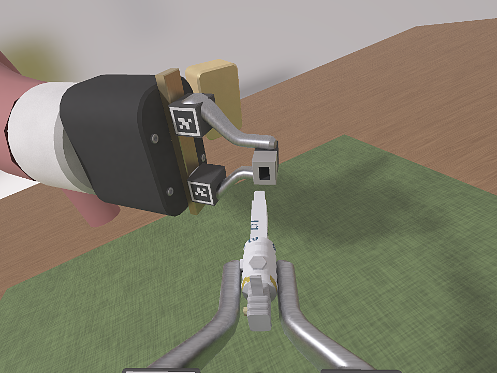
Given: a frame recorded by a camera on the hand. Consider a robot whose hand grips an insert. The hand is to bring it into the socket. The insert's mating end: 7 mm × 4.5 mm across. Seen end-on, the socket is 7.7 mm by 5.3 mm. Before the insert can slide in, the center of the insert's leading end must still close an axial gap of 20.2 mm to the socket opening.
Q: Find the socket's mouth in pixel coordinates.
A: (264, 173)
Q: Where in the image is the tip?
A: (260, 195)
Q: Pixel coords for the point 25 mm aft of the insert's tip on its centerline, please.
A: (259, 235)
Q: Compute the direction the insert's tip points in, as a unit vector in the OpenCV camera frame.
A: [0.04, -0.58, 0.82]
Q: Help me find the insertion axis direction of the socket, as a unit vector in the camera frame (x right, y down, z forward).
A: [0.14, -0.57, 0.81]
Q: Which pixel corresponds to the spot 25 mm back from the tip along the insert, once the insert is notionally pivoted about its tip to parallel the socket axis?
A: (253, 235)
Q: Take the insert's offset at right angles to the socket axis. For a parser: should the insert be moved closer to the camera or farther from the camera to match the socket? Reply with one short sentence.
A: It should be moved farther from the camera.
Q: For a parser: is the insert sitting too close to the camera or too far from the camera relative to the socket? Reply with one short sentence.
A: It is too close to the camera.
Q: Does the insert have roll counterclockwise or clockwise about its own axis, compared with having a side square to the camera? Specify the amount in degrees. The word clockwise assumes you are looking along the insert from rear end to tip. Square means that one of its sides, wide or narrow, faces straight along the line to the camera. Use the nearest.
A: 5° counterclockwise
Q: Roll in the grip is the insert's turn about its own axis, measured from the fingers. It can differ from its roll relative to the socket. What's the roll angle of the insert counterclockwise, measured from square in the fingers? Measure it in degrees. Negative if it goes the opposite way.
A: +5
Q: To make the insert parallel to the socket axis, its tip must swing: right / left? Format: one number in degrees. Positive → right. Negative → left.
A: +6
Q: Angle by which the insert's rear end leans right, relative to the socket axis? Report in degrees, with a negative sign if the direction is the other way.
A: +6
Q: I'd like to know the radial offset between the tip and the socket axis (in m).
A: 0.0014
